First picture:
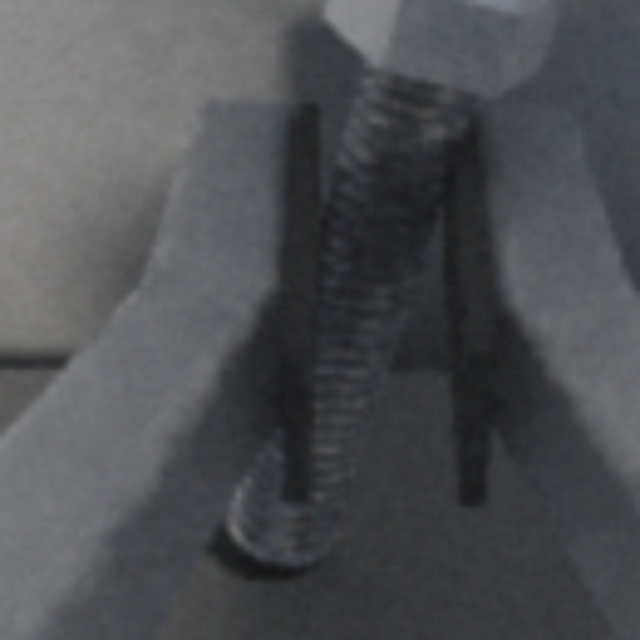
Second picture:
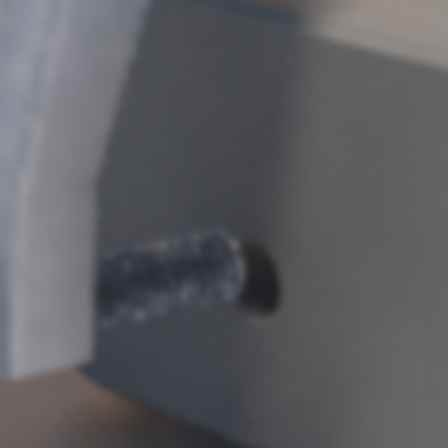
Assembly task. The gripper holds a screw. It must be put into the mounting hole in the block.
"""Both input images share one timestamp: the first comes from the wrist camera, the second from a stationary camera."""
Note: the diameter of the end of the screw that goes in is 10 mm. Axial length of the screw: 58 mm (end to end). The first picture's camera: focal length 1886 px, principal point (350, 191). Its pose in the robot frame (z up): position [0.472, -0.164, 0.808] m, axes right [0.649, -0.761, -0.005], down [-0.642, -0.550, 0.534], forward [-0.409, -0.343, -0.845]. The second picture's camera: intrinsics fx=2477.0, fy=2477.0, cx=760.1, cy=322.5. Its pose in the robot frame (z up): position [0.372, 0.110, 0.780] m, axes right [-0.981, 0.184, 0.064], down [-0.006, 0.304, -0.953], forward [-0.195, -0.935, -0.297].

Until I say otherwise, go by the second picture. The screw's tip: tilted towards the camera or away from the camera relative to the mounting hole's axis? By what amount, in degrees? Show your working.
Tip at (229, 262)
10 mm back along its center line: (163, 276)
If it were straight, that would be at (172, 275)
The difference has a component of 11.5 px away from the camera
At about 4.3 px/mm, that's 11.5 / 4.3 = 2.7 mm
Its back end leans asin(2.7 / 10) = 16° that way, so its tip points towards the camera
=> Towards, 16°
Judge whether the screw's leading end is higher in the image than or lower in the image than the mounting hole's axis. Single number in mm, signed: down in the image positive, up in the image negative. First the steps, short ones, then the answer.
Tip at (229, 262), mounting hole at (252, 282)
Gap along the axis ≈ 3.3 mm
Pushed straight in, it lands at (247, 258)
Its miss has a component of 23.9 px up in the image
Scale that way ≈ 7.0 px/mm
Offset = 23.9 / 7.0 = 3.4 mm
=> -3.4
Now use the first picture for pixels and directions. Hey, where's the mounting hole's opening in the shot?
(269, 535)
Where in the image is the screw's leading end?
(279, 532)
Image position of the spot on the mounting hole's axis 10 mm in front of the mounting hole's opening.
(268, 452)
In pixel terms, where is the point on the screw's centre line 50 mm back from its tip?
(433, 40)
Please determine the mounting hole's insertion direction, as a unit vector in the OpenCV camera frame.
[-0.01, 0.85, 0.53]
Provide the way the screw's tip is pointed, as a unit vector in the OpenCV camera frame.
[-0.26, 0.86, 0.44]
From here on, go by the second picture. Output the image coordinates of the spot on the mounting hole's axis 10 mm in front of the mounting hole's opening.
(196, 294)
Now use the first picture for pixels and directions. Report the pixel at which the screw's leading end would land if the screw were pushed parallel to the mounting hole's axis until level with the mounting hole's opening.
(279, 559)
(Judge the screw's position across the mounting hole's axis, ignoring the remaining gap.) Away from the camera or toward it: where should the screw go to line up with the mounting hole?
Away from it
